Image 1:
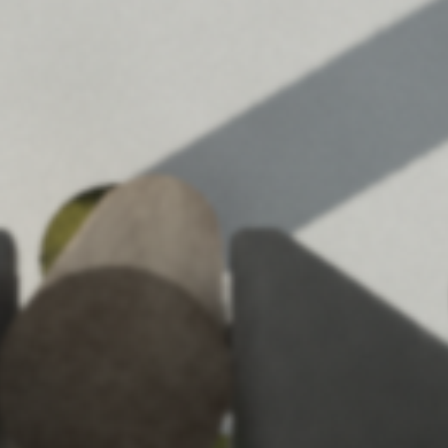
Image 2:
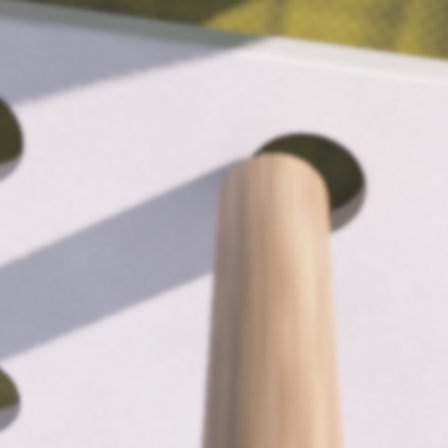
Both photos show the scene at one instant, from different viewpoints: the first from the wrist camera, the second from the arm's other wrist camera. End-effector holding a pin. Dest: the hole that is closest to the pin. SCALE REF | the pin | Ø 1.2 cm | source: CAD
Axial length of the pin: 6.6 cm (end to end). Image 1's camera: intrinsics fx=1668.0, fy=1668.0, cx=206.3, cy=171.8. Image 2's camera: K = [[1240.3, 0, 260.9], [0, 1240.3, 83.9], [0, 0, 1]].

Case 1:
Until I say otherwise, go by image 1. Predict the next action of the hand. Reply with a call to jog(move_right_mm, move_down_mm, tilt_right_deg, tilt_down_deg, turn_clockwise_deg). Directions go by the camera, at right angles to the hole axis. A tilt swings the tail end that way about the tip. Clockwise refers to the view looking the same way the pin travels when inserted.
jog(-3.5, 1.7, 6, 0, 0)
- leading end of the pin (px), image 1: (154, 241)
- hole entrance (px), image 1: (115, 259)
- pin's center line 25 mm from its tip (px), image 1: (144, 277)
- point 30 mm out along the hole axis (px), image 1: (135, 309)
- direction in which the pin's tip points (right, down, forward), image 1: [0.00, -0.07, 1.00]
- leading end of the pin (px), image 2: (272, 200)
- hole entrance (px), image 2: (304, 185)
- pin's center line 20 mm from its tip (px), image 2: (272, 315)
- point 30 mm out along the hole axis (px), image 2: (277, 366)
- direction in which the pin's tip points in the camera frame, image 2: [0.01, -0.47, 0.88]
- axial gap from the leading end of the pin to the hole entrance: 0.8 mm
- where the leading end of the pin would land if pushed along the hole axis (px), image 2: (272, 196)
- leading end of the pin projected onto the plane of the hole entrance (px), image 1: (153, 240)

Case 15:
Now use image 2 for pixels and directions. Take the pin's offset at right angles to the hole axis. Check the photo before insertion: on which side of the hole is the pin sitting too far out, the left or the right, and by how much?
The left, 3.3 mm
